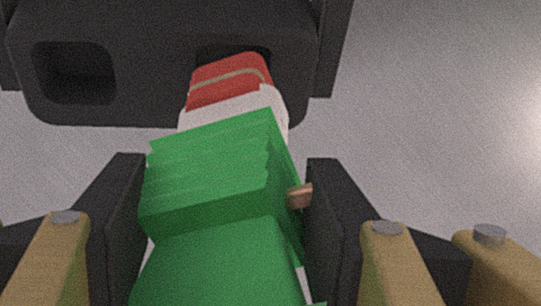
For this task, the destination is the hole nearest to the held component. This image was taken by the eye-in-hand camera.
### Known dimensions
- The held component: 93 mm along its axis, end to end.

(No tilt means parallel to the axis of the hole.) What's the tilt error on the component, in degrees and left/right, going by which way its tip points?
3° right
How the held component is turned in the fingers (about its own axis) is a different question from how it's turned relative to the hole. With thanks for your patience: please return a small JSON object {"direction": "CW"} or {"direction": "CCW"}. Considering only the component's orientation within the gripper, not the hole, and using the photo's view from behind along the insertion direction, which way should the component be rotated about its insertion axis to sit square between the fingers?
{"direction": "CW"}
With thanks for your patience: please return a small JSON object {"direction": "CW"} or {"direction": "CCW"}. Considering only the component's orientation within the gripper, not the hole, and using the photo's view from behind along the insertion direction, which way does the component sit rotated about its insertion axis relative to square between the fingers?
{"direction": "CCW"}
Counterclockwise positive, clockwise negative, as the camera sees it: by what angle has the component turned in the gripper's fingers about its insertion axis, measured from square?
23°
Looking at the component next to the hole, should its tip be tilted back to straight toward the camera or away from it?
Its tip should be tilted back toward the camera.
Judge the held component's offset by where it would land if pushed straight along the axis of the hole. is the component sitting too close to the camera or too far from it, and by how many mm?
too close to the camera, 4 mm
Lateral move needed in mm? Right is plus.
-1 mm
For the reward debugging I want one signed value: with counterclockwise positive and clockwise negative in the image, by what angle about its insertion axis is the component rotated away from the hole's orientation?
23°
